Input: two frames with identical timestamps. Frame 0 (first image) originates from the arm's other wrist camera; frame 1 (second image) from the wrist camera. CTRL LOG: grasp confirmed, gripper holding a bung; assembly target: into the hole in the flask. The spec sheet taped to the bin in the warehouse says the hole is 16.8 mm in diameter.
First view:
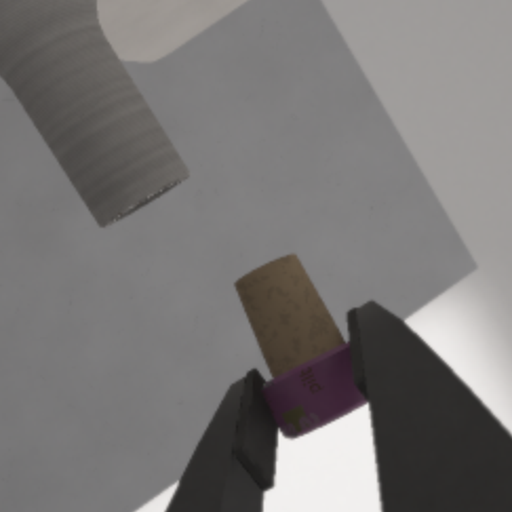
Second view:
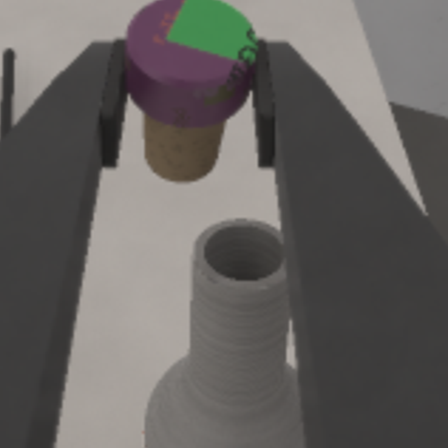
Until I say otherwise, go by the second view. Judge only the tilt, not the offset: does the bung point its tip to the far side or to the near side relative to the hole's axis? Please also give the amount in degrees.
Far side, 15°
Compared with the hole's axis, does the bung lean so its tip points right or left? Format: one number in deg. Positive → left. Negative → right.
3
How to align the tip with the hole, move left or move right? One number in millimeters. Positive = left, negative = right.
-13.5
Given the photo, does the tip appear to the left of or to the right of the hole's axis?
Left
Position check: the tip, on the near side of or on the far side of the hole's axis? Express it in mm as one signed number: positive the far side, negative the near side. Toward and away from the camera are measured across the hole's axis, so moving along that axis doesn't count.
0.6
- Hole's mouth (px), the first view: (146, 201)
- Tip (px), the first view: (265, 269)
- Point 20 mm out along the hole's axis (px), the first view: (198, 283)
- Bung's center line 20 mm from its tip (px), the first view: (307, 356)
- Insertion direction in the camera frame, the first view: [-0.52, -0.85, -0.10]
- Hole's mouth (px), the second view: (244, 252)
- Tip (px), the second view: (181, 153)
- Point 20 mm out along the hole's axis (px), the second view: (249, 176)
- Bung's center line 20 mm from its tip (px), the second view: (187, 86)
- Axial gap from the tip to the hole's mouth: 24.7 mm
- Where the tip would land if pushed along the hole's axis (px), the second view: (179, 247)
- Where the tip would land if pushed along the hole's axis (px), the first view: (202, 167)
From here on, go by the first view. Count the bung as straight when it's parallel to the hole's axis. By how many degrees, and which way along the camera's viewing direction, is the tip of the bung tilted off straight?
13° away from the camera
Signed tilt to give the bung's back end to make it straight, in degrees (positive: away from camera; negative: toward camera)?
+13°
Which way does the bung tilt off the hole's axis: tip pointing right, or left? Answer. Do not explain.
Right
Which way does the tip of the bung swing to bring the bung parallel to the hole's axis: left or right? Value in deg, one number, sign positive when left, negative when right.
6
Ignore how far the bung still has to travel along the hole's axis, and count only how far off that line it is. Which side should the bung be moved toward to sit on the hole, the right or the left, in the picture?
left
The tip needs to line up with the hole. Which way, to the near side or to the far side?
Far side
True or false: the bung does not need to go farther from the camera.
False
